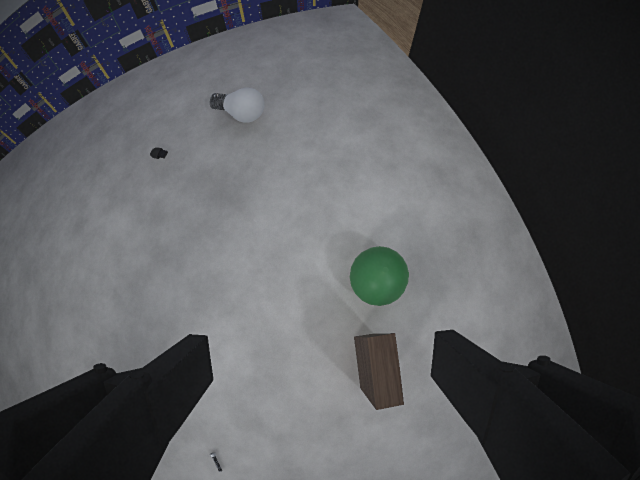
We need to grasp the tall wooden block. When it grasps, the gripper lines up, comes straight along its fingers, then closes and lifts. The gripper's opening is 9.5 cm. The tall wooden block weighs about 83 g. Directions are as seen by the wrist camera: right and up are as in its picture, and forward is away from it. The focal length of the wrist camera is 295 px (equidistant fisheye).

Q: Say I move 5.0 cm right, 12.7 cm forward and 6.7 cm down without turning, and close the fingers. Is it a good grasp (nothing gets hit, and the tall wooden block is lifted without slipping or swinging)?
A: Yes.

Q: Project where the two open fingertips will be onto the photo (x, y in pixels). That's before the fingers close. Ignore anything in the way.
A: (323, 374) and (427, 367)

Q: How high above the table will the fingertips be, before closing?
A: 6.9 cm

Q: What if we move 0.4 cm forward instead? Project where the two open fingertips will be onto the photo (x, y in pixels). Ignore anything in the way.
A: (213, 355) and (429, 351)

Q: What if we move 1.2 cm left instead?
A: (186, 356) and (407, 357)

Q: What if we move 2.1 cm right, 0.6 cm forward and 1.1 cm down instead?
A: (262, 379) and (466, 366)

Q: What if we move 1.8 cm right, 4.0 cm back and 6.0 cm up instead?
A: (212, 206) and (536, 206)
